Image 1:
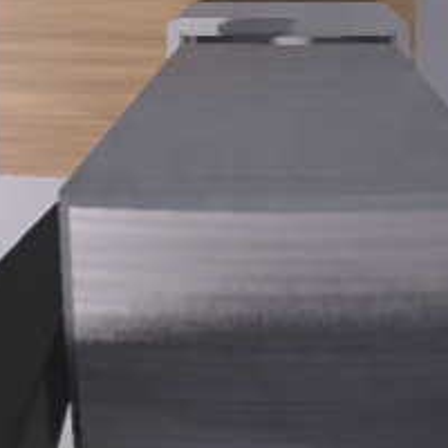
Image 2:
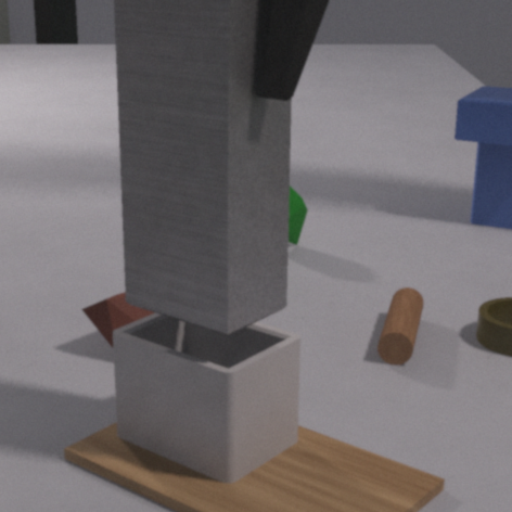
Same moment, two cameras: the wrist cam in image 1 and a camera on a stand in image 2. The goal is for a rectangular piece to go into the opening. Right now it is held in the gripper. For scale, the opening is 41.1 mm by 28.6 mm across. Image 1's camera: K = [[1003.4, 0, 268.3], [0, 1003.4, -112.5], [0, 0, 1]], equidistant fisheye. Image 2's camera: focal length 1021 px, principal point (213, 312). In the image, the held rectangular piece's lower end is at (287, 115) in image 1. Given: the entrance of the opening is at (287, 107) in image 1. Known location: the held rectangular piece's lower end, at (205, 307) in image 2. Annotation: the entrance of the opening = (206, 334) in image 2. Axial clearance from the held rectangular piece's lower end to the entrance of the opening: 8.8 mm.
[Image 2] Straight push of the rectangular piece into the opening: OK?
Yes. It's lined up and straight, so guide it straight in.
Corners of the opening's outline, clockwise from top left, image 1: (184, 36), (390, 36), (389, 175), (186, 174)
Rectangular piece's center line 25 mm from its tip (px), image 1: (287, 145)
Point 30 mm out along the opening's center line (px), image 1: (287, 140)
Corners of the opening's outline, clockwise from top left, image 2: (126, 331), (186, 305), (287, 336), (228, 366)
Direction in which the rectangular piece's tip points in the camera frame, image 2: [0.00, 0.93, 0.37]
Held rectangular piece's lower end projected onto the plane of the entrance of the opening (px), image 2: (205, 334)
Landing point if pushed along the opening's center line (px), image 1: (287, 107)
